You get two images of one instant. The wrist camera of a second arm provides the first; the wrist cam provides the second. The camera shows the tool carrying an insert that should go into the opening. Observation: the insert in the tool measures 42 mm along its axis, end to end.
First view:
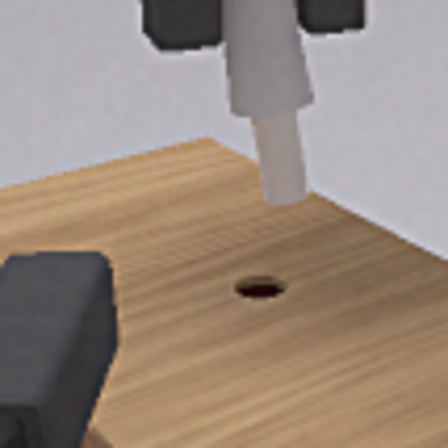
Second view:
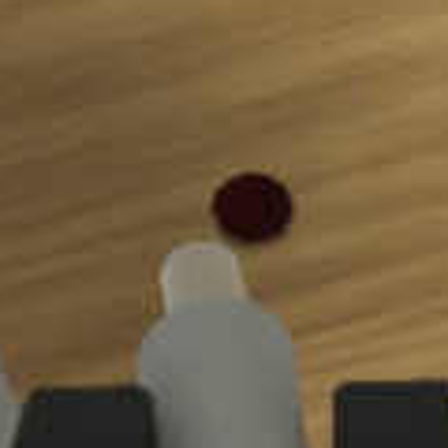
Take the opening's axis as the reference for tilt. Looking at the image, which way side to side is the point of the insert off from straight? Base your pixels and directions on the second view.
Left
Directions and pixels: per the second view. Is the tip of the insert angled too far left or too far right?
Too far left
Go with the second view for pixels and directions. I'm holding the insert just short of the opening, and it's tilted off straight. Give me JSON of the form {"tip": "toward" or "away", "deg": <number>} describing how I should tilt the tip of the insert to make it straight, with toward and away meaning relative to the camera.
{"tip": "away", "deg": 4}
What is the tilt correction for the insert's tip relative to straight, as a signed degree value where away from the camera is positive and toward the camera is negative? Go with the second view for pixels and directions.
+4°
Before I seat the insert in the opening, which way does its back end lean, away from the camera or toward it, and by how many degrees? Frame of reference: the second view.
Away from the camera, by 4 degrees.
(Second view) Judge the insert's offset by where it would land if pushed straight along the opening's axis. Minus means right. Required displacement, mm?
-4.6 mm
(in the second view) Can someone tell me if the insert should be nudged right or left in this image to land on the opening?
It should be nudged right.
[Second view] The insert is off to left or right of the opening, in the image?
Left
